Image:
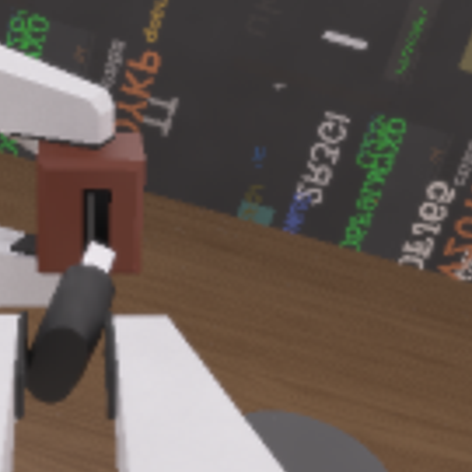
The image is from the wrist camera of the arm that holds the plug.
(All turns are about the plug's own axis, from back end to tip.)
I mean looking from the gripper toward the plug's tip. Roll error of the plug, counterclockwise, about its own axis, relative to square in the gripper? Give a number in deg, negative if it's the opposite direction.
-21.0
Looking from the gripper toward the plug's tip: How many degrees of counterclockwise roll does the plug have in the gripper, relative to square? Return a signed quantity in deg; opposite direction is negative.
-21.0
